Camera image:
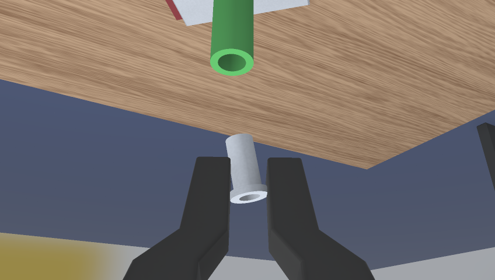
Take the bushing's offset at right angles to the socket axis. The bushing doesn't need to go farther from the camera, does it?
Yes, it does.
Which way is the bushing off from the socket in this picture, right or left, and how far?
Right, 2.7 mm
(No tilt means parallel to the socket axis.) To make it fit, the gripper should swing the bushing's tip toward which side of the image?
Right
